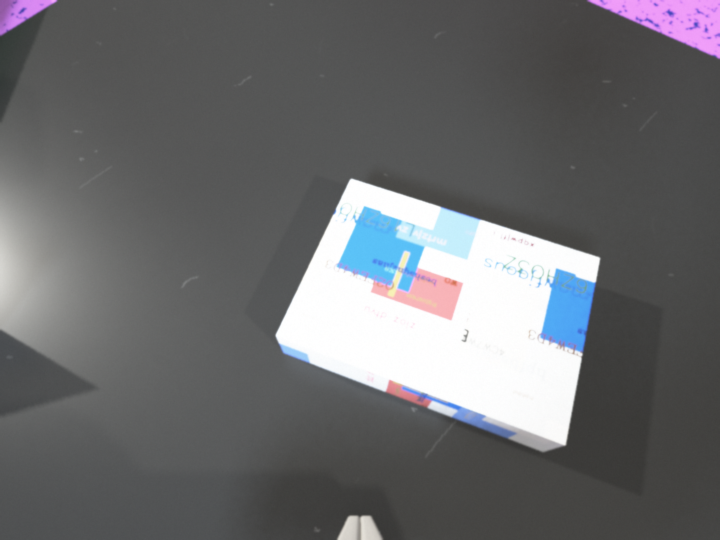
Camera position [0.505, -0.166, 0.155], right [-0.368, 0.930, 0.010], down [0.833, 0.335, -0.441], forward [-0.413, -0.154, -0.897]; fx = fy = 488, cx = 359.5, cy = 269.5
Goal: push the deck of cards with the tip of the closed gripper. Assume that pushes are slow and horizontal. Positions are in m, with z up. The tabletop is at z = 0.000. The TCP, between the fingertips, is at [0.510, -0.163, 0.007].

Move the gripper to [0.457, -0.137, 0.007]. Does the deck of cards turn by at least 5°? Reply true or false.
true
